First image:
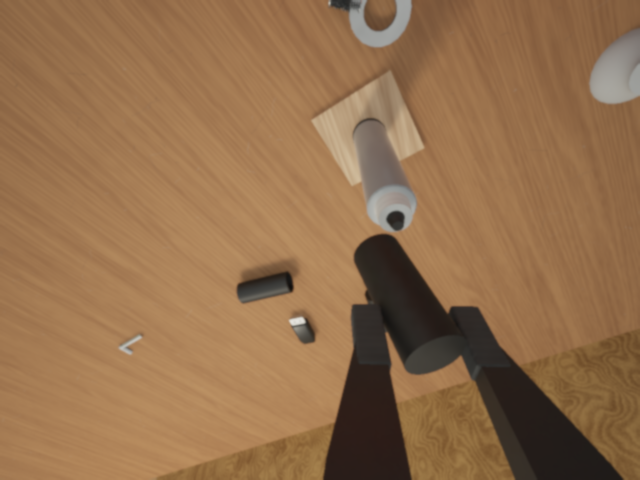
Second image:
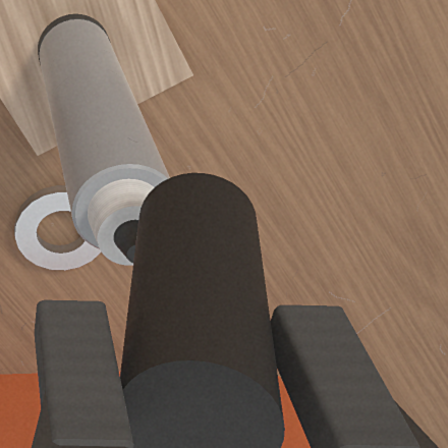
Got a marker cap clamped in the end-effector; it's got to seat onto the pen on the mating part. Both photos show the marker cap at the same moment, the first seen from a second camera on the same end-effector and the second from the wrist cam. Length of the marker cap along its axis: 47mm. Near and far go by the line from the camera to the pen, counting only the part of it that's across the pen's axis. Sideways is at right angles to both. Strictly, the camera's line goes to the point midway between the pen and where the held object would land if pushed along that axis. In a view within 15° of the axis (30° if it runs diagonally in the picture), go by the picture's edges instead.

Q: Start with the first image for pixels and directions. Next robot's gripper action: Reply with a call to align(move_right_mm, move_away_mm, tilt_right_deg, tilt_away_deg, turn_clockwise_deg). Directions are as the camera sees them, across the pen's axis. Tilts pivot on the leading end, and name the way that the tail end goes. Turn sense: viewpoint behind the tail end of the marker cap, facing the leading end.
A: align(10.8, -7.0, -13, -6, 0)
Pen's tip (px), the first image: (398,226)
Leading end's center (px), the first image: (376,252)
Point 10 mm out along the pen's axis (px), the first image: (402,241)
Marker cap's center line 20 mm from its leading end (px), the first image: (396,288)
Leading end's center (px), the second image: (196,221)
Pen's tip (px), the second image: (139,254)
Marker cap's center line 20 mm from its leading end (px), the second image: (197,290)
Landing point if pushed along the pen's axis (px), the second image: (190,208)
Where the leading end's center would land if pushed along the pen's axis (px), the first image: (374,246)
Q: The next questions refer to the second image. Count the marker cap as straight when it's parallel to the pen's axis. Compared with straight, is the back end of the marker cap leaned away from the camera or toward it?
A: Toward the camera
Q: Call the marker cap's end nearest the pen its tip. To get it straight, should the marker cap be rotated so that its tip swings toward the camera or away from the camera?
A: Toward the camera
